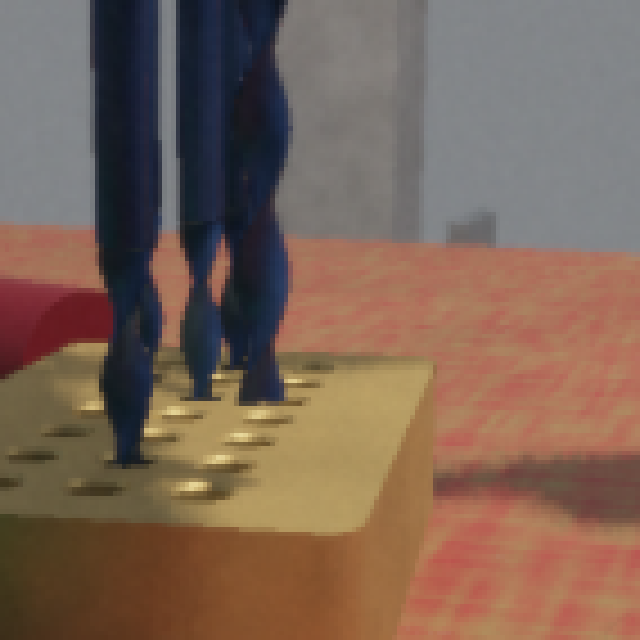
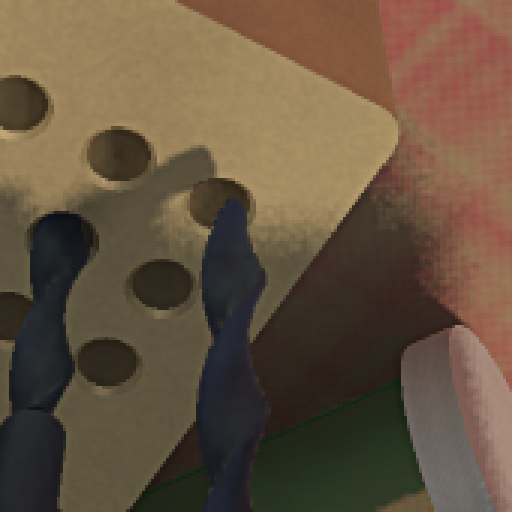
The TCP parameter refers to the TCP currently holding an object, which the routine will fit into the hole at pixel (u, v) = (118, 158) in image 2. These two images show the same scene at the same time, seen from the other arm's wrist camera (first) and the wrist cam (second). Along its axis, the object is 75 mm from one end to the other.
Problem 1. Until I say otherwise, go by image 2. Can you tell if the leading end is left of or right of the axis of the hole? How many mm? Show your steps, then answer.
Leading end at (234, 223), hole at (118, 158)
Gap along the axis ≈ 9.2 mm
Pushed straight in, it lands at (234, 157)
Its miss has a component of 116.2 px right
Scale that way ≈ 10.69 px/mm
Offset = 116.2 / 10.69 = 10.9 mm
Final answer: Right, 10.9 mm
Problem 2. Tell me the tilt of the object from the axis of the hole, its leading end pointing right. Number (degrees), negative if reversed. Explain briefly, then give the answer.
Leading end at (234, 223)
20 mm back along its center line: (233, 401)
If it were straight, that would be at (233, 401)
The difference has a component of 0.0 px right
At about 13.12 px/mm, that's 0.0 / 13.12 = 0.0 mm
Its tail end leans asin(0.0 / 20) = 0° that way
Final answer: 0
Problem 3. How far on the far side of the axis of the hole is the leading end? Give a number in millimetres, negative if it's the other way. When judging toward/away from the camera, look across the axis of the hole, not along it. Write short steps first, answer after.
Image 2: leading end at (234, 223), hole at (118, 158)
Image 1: leading end at (261, 401), hole at (226, 464)
Let g be the gap along the axis, d the offset away from image 2's camera, and s the offset to the right in image 2
s ≈ 10.9 mm
In image 2 it looks 4.4 mm out along the axis: 0.61 g + 0.79 d - 0.04 s = 4.4
In image 1 it looks 6.2 mm out along the axis: 0.97 g - 0.06 d - 0.25 s = 6.2
Solving: g = 9.1 mm, d = -0.9 mm
Final answer: -0.9
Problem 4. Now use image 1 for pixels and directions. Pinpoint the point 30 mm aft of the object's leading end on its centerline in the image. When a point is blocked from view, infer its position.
(262, 87)
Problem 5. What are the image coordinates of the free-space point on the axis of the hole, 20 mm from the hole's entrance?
(225, 278)
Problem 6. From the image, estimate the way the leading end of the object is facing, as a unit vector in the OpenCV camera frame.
[-0.01, 0.97, 0.23]
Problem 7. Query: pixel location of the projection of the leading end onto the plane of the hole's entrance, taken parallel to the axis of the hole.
(261, 491)
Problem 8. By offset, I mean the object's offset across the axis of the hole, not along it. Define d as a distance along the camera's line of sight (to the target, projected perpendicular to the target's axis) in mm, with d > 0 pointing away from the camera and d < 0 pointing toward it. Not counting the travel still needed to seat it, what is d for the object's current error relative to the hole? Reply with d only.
-10.3
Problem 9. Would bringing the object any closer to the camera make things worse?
Yes
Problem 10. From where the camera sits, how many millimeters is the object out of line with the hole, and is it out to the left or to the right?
3.6 mm, to the right
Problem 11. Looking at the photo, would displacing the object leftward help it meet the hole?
Yes
